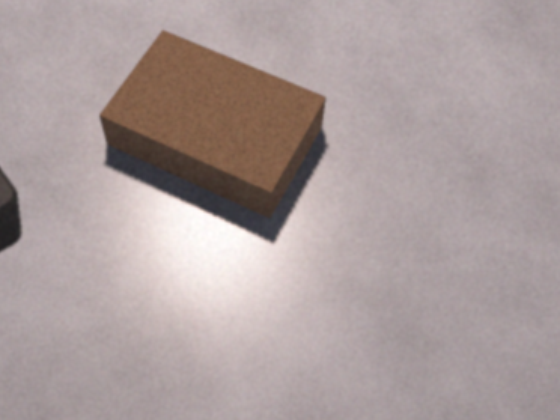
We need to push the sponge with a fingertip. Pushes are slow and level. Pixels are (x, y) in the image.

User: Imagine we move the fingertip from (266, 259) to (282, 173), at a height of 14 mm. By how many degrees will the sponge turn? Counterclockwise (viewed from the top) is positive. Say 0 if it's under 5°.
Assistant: 18
